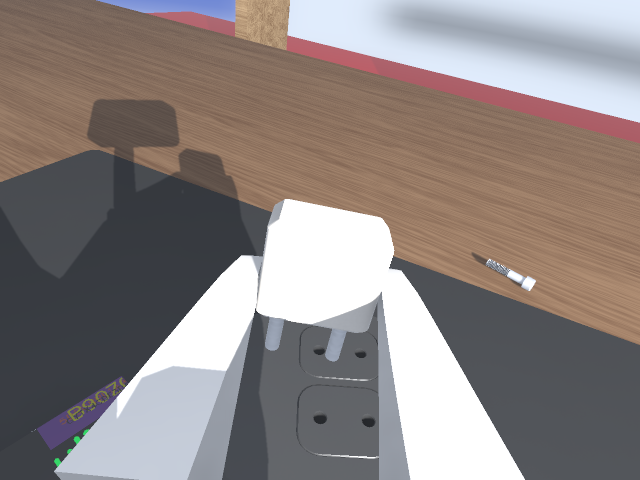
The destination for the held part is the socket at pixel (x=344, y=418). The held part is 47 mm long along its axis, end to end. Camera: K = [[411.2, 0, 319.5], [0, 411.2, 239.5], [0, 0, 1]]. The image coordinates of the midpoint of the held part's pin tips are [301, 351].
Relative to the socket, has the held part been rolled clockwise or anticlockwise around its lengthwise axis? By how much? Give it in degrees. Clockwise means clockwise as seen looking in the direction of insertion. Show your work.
Across its tip, its midline runs from [265, 345] to [338, 358]
Matched to the socket, that would run from [264, 347] to [338, 356]
So it's rolled about 4° clockwise
Answer: Clockwise, 4°
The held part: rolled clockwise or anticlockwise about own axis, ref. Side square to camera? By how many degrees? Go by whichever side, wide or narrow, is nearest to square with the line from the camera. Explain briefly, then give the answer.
Across its tip, its midline runs from [265, 345] to [338, 358]
Square to the camera, that would run from [265, 342] to [338, 360]
So it's rolled about 5° anticlockwise
Answer: Anticlockwise, 5°
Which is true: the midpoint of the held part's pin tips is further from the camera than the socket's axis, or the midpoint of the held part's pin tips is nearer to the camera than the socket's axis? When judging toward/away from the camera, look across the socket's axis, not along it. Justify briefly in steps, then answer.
Tip at [301, 351], socket at [344, 418]
Gap along the axis ≈ 43.8 mm
Pushed straight in, it lands at [289, 429]
Its miss has a component of 24.5 px nearer to the camera
Scale that way ≈ 2.45 px/mm
Offset = 24.5 / 2.45 = 10.0 mm
Answer: Nearer
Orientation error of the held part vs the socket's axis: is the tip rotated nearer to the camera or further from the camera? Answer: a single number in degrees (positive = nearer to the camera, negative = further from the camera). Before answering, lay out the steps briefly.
If it were straight, the held part would be seen about 40° from end-on
It's seen about 46° from end-on
Its back end leans 46 - 40 = 6° further from the camera, so its tip points nearer to the camera
Answer: 6
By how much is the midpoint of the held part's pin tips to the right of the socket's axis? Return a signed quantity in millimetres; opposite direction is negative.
-19.3
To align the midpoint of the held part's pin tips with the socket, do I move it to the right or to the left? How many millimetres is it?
Right, 19.3 mm
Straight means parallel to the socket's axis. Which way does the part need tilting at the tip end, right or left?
Right
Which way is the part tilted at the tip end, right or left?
Left
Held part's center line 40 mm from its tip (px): [328, 242]
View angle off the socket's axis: 33°
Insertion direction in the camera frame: [-0.13, 0.81, 0.57]
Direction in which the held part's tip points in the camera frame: [-0.20, 0.86, 0.48]
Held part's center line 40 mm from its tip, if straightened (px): [318, 249]
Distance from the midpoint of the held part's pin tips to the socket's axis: 21.8 mm
